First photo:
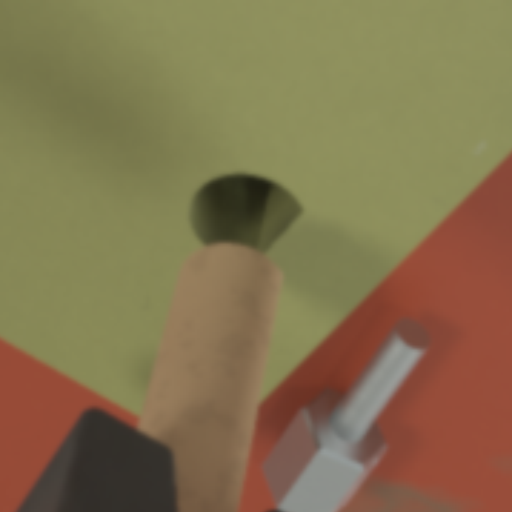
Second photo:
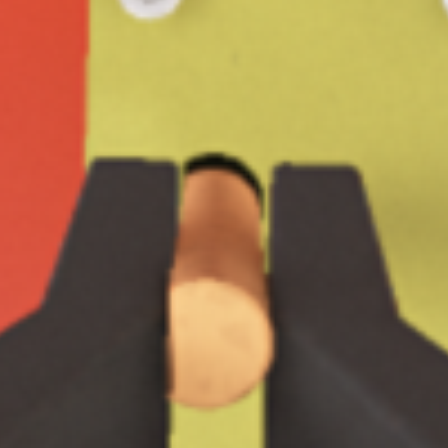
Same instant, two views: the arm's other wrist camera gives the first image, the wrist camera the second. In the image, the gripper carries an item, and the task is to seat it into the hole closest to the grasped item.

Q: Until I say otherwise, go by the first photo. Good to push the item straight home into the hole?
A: Yes. It's lined up and straight, so push it straight in.
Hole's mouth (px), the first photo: (247, 220)
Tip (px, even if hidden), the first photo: (233, 281)
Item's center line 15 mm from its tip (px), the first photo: (199, 433)
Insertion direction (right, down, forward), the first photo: [0.16, -0.50, 0.85]
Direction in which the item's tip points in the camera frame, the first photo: [0.16, -0.50, 0.85]
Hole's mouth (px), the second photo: (213, 204)
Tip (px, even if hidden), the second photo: (212, 216)
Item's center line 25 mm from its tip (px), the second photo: (209, 270)
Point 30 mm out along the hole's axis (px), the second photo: (209, 265)
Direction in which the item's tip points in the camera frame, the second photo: [-0.01, -0.06, 1.00]
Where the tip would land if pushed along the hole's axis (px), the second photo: (213, 204)
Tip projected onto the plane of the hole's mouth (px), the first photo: (247, 220)
